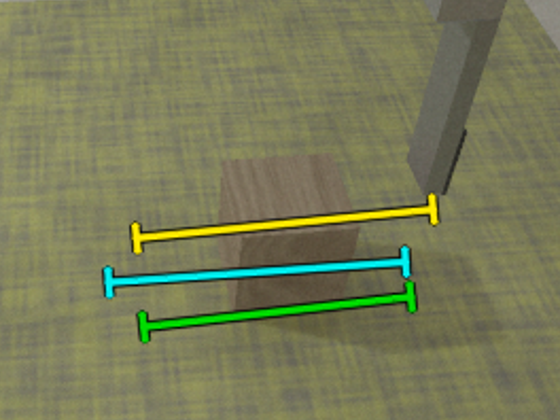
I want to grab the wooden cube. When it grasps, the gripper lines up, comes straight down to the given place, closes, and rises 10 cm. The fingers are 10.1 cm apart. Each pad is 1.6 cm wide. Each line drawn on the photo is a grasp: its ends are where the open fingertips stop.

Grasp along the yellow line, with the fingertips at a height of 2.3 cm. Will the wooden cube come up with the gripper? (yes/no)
yes
